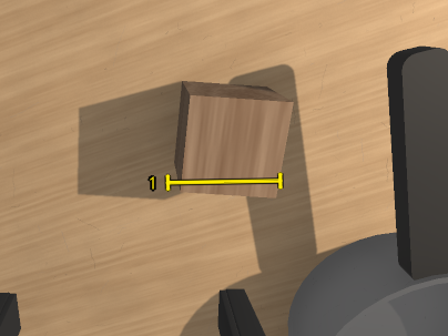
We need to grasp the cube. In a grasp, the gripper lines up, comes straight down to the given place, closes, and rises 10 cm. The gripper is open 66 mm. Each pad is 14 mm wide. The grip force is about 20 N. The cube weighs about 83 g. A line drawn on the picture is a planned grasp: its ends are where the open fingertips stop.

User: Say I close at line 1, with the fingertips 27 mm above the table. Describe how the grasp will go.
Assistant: It's held firmly, and lifts cleanly.
